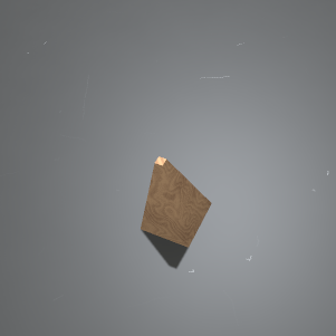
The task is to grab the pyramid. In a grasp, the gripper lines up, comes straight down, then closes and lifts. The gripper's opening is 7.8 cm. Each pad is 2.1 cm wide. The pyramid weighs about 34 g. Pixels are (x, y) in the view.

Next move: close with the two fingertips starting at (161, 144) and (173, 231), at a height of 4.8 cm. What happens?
It's held firmly, and lifts cleanly.
